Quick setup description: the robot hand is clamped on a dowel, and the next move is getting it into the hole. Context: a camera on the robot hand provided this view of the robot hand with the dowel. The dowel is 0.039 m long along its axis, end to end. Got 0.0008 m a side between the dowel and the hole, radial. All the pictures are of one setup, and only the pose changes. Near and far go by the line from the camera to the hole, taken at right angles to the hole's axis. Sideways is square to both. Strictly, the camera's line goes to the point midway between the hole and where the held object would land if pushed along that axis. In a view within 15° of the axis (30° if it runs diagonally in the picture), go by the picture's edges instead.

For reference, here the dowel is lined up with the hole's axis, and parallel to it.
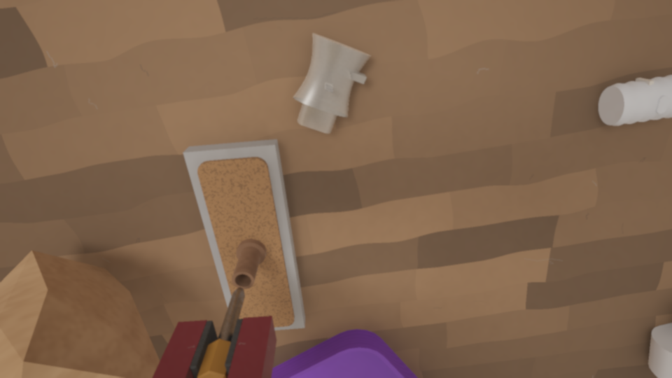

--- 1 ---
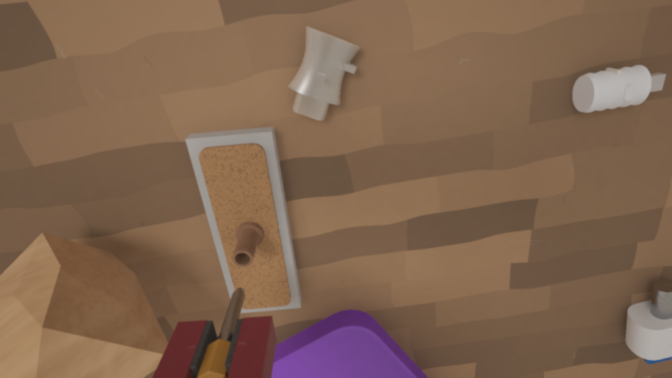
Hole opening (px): (242, 259)

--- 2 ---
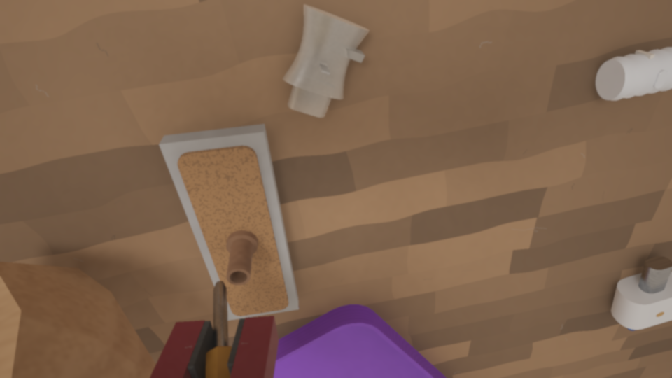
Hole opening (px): (238, 277)

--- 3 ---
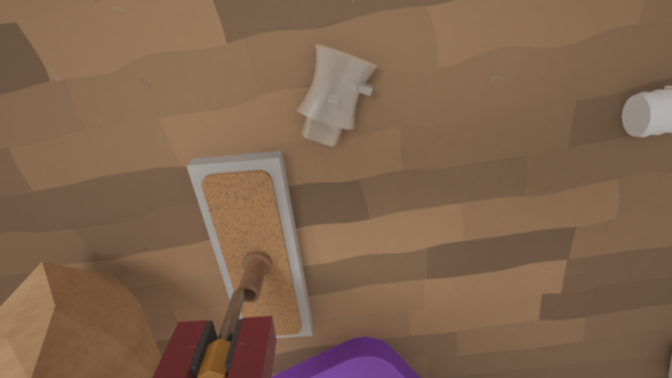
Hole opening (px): (247, 294)

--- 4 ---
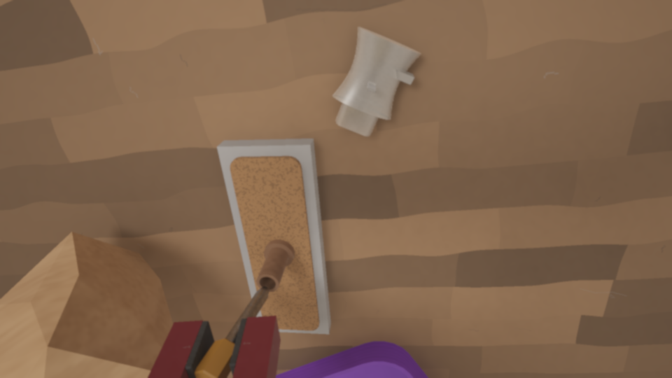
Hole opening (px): (267, 283)

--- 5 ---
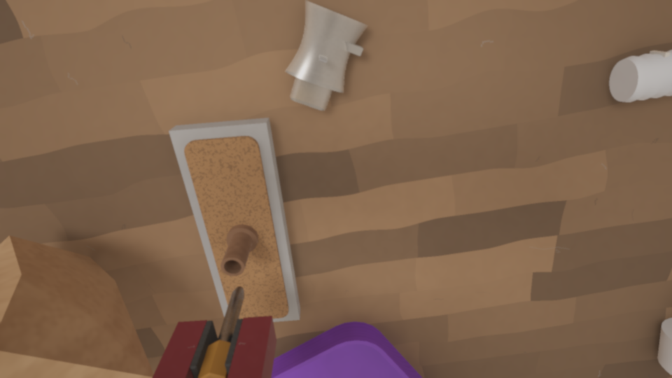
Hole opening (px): (232, 267)

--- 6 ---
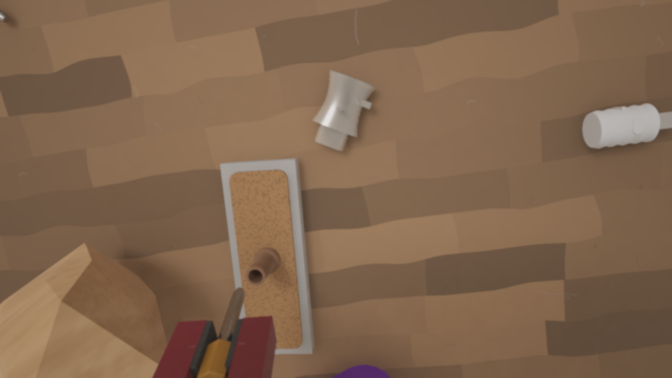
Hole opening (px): (255, 276)

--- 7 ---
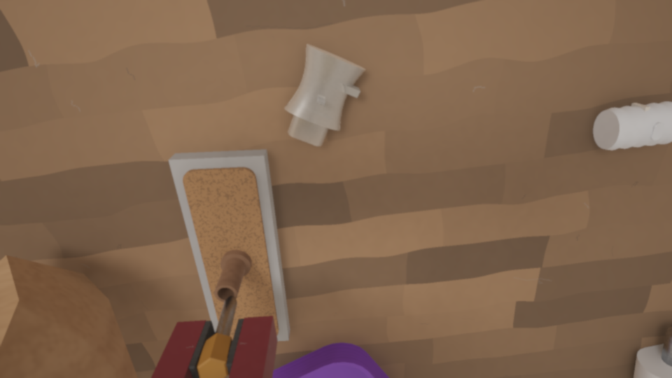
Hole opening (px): (225, 294)
